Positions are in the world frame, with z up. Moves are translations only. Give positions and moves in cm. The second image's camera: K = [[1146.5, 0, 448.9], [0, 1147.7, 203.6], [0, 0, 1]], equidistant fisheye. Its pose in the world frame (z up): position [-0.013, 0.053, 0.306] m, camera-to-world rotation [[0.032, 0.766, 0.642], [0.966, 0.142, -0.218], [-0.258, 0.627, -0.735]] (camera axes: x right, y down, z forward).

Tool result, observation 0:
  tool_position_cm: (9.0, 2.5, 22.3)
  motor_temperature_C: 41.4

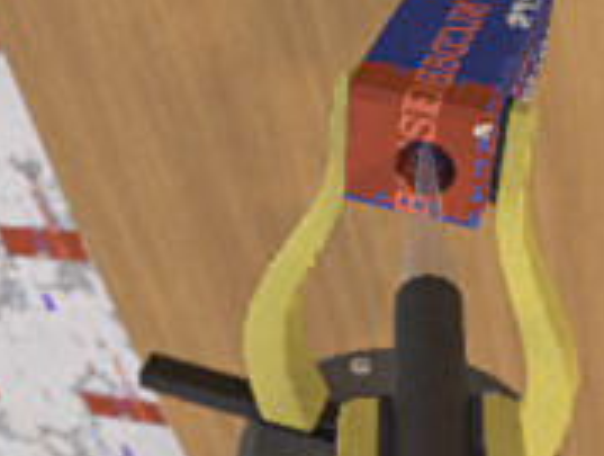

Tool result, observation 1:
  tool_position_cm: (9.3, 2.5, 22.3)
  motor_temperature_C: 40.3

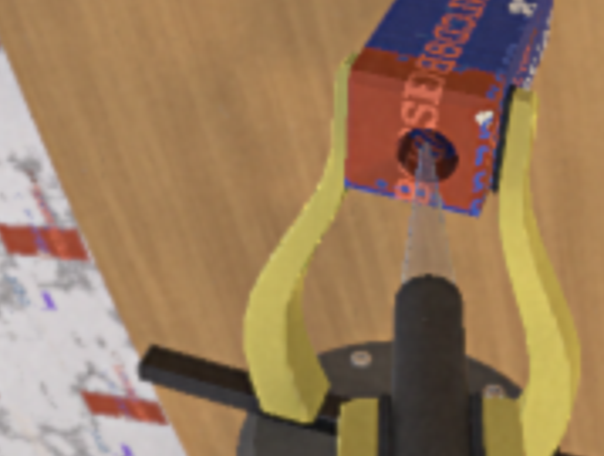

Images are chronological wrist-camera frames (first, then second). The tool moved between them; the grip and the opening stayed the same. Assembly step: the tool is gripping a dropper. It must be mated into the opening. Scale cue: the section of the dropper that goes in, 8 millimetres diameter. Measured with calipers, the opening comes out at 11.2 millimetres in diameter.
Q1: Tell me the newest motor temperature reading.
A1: 40.3 C
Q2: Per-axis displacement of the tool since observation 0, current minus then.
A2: (0.3, 0.0, 0.0)
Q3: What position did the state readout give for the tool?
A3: (9.3, 2.5, 22.3)
